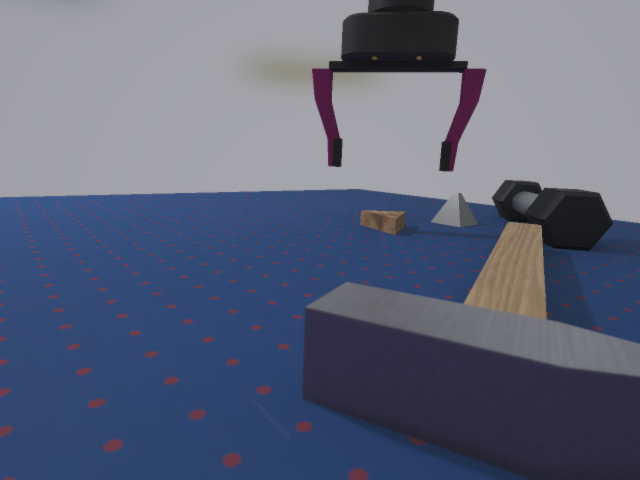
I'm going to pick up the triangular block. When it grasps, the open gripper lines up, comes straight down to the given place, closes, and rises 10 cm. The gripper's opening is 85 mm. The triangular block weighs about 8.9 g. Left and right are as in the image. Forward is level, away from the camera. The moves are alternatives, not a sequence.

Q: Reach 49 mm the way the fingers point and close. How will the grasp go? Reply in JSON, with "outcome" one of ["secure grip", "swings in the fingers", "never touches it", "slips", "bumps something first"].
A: {"outcome": "secure grip"}

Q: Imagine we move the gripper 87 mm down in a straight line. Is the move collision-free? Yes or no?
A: No

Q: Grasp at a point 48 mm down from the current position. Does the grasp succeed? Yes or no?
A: Yes

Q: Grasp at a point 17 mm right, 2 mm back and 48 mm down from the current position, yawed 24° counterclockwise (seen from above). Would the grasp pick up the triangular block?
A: Yes.

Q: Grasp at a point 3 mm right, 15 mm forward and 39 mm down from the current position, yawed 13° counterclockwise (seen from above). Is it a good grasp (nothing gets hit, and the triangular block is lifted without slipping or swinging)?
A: No.

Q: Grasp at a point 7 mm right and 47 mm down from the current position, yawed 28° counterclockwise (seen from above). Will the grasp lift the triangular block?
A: Yes
